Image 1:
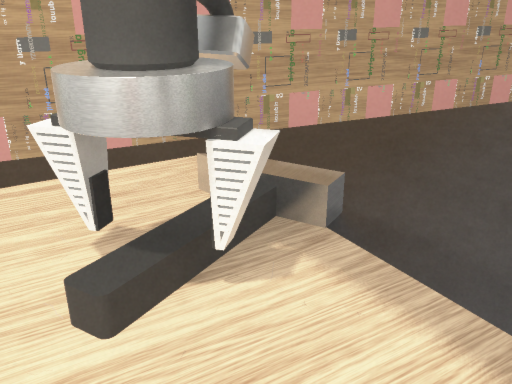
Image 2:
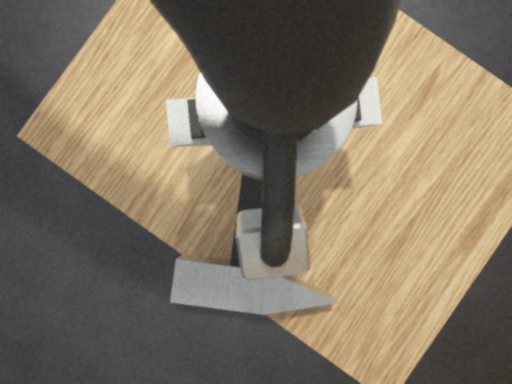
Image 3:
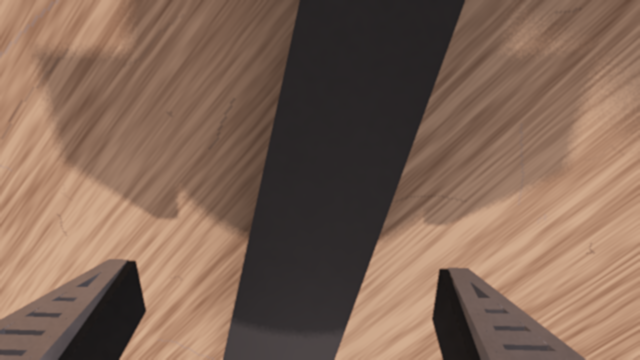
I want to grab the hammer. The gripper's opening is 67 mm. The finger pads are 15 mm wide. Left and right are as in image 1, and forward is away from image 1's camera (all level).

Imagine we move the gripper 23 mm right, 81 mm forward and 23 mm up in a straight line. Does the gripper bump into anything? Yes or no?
No
